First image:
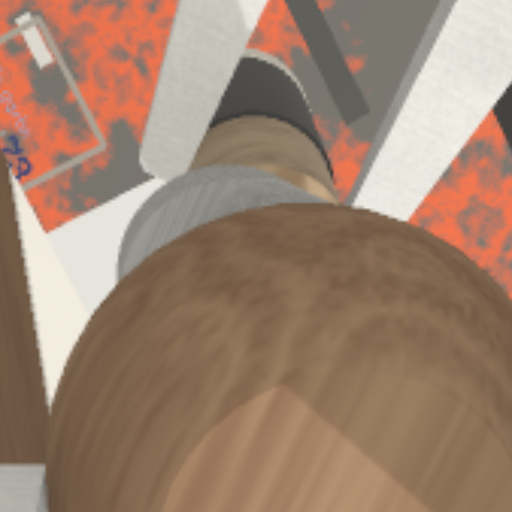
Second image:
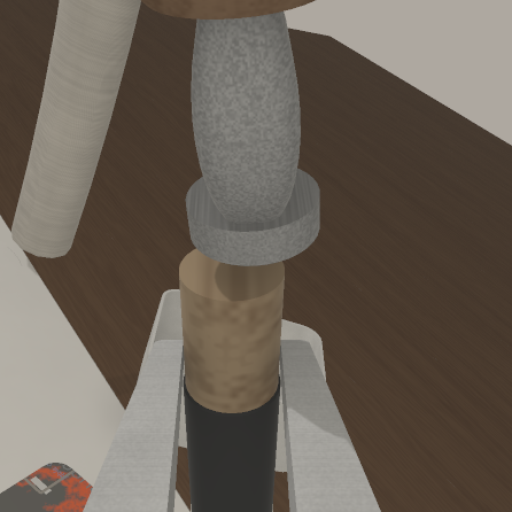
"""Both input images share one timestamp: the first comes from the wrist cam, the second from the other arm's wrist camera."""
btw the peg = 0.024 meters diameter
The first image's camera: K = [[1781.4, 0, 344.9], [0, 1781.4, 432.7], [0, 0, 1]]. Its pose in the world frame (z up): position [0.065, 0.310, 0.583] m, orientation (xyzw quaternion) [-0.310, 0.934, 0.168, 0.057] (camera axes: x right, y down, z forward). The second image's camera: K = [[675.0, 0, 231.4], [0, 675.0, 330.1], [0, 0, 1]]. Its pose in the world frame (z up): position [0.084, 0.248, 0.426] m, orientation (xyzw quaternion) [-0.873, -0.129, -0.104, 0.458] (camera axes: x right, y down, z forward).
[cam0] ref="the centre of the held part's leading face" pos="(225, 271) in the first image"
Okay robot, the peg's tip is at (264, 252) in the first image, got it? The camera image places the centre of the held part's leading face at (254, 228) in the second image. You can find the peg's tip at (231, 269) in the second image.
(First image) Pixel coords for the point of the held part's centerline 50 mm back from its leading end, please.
(281, 400)

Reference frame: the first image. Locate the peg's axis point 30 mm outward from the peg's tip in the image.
(277, 317)

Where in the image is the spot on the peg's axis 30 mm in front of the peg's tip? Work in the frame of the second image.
(231, 143)

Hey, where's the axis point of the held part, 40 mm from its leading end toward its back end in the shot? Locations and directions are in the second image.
(241, 41)

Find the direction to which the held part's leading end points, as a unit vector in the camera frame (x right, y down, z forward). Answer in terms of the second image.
[0.08, 0.74, 0.66]

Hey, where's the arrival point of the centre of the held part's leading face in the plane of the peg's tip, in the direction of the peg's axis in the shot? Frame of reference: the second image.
(253, 263)

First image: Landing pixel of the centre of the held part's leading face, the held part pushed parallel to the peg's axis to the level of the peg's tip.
(224, 252)

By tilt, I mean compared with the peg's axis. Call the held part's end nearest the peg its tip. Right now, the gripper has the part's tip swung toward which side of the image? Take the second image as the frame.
Right

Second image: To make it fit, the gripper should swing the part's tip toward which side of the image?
Left

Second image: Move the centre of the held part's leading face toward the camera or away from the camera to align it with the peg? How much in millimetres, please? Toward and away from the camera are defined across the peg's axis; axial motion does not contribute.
toward, 2.5 mm

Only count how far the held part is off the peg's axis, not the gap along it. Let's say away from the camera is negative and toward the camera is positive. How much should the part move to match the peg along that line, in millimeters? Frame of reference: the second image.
+2.5 mm

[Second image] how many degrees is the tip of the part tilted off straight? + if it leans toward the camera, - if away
-2°

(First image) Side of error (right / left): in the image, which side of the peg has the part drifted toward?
Left

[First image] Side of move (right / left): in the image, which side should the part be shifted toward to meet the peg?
Right

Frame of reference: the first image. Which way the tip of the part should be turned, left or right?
It should be turned to the right.

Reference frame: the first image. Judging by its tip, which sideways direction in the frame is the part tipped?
Left
